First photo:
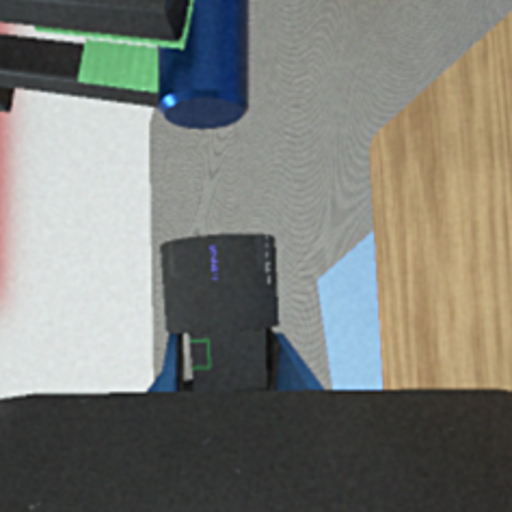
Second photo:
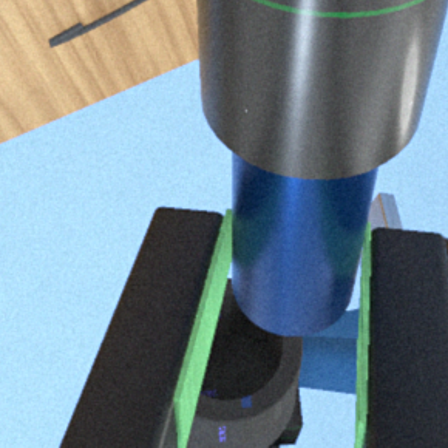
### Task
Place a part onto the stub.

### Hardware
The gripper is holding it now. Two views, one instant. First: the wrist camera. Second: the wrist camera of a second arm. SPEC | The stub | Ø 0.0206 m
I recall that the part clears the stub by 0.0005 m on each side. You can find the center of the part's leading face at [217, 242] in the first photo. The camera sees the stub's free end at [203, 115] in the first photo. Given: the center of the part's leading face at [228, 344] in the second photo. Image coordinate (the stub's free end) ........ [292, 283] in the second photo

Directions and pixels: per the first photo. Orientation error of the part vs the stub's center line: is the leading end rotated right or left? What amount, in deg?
Left, 3°
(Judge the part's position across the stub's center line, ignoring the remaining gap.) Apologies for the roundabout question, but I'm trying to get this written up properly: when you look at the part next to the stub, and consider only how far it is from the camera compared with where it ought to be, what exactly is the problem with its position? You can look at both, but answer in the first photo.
It's too far from the camera
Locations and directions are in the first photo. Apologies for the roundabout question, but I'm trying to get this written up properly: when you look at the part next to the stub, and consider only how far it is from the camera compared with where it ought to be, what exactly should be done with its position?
Move it closer to the camera
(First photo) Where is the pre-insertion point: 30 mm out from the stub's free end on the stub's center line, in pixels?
[204, 249]
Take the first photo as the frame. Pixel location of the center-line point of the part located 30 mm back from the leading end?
[223, 358]
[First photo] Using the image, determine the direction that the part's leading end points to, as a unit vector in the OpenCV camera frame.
[-0.06, -0.99, -0.10]
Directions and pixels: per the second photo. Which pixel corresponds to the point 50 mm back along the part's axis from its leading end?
[229, 432]
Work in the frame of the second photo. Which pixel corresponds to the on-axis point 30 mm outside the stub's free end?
[284, 365]
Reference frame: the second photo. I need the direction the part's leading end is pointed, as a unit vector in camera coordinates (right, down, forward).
[0.05, -0.69, -0.72]
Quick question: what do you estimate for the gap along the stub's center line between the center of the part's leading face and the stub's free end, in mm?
27.0 mm
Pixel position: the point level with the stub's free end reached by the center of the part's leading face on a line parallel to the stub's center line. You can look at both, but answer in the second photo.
[228, 268]
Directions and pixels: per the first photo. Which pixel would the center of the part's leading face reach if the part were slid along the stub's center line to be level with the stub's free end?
[217, 132]
